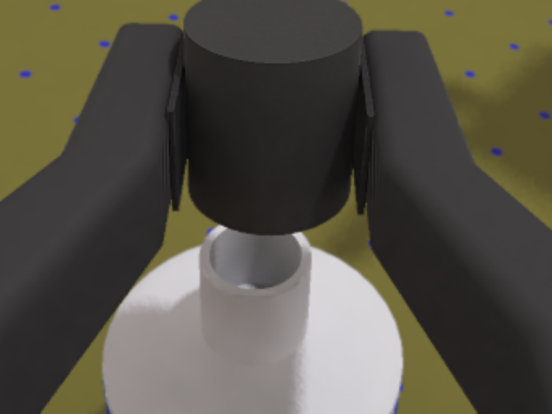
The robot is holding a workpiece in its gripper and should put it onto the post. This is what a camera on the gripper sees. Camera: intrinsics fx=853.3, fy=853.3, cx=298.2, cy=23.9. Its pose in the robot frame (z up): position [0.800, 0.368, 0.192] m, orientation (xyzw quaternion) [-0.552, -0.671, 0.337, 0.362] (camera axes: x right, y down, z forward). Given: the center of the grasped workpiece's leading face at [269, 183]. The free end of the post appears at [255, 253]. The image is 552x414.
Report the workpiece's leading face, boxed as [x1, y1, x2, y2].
[188, 139, 350, 237]
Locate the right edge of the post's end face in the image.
[312, 254]
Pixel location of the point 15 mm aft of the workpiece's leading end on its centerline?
[271, 96]
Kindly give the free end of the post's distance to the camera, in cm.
15.4 cm
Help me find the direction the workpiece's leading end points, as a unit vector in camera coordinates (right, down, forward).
[-0.03, 0.90, 0.43]
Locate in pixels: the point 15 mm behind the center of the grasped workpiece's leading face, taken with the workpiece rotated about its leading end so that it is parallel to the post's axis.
[271, 101]
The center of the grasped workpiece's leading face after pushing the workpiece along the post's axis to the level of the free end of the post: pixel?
[266, 300]
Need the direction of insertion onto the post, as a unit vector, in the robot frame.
[0.00, 0.08, -1.00]
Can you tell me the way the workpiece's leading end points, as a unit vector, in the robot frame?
[0.08, 0.09, -0.99]
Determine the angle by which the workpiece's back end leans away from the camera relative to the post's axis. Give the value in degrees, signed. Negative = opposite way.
+5
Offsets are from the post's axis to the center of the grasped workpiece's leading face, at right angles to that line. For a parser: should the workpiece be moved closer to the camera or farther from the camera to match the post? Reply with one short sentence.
It should be moved farther from the camera.
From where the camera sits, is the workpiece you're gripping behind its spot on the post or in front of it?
In front
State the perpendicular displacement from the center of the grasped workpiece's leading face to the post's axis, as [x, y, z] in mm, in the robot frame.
[-10.0, -3.5, -0.3]
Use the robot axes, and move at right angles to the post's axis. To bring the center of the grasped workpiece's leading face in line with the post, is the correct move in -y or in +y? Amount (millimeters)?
3.5 mm -y
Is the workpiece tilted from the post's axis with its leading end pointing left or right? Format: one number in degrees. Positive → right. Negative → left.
0
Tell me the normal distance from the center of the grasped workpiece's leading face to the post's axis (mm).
10.5
